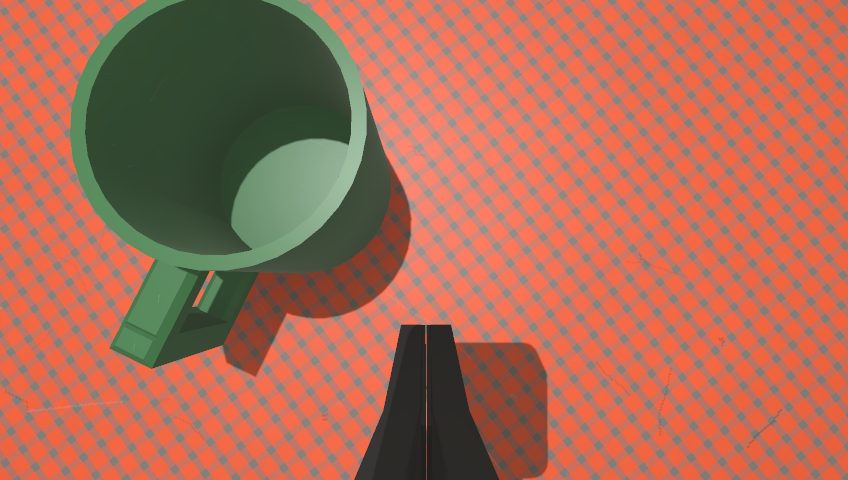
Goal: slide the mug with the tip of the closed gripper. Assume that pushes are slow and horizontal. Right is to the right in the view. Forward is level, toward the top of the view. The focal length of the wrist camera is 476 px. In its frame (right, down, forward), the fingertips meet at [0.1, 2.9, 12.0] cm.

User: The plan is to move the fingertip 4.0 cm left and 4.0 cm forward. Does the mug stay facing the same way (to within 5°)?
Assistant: Yes.

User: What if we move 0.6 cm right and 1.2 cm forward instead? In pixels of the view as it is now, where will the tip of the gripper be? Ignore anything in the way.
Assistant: [450, 307]

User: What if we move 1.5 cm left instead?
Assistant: [365, 355]
